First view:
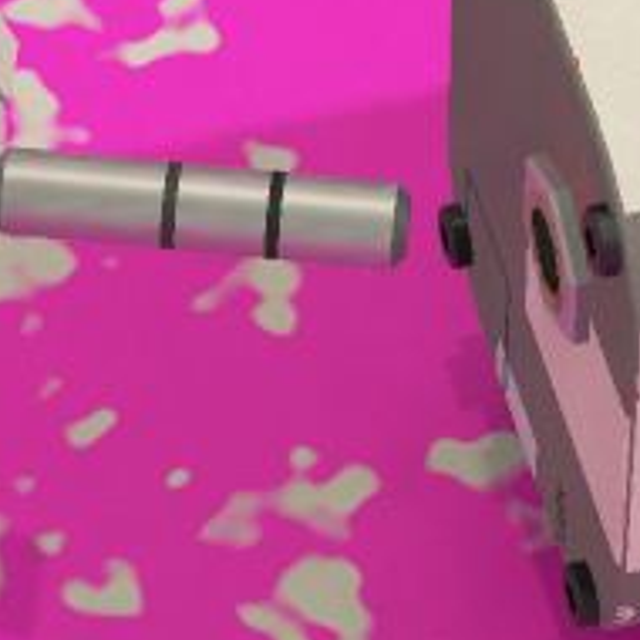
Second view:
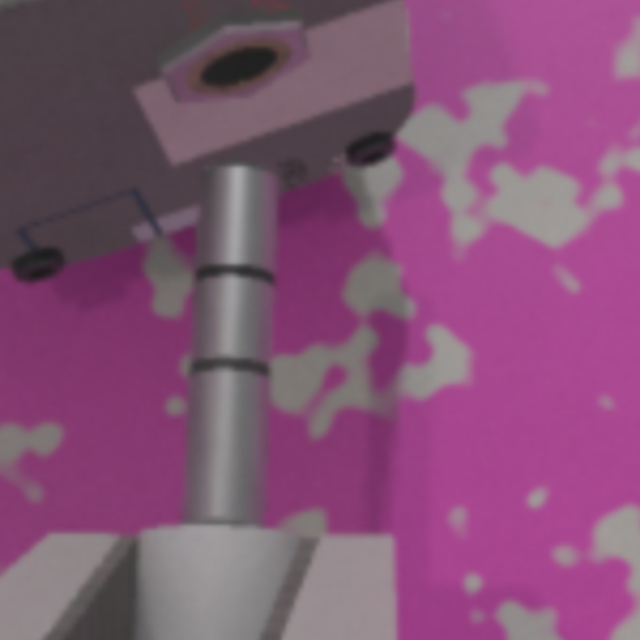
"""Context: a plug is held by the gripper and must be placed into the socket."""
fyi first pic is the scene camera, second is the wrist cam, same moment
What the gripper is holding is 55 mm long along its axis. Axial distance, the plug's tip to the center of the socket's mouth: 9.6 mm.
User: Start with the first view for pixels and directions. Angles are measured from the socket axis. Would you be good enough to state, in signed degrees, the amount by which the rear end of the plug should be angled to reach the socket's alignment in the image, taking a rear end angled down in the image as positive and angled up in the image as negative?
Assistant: +17.3°

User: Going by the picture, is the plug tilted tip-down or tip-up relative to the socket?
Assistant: tip-down

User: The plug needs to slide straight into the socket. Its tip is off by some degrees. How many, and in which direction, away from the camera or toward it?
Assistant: 12.2 degrees, toward the camera.

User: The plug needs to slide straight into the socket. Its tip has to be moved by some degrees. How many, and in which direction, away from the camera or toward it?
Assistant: 12.2 degrees, away from the camera.

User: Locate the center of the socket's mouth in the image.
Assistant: (546,251)

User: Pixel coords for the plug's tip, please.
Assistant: (407,227)

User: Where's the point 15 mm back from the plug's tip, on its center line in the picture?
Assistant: (200,208)

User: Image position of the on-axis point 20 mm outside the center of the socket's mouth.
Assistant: (277,308)

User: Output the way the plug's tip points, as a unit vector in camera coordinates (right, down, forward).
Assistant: [0.99, 0.09, -0.07]

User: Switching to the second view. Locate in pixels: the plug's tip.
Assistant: (239,169)

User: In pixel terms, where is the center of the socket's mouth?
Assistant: (239,66)

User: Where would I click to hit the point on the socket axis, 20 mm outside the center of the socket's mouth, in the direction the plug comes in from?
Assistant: (318,282)

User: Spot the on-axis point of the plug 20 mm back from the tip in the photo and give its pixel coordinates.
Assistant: (228,410)

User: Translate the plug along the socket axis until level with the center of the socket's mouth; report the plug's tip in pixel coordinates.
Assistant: (202,65)

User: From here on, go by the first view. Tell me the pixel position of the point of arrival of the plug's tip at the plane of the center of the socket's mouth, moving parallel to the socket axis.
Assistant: (536,200)
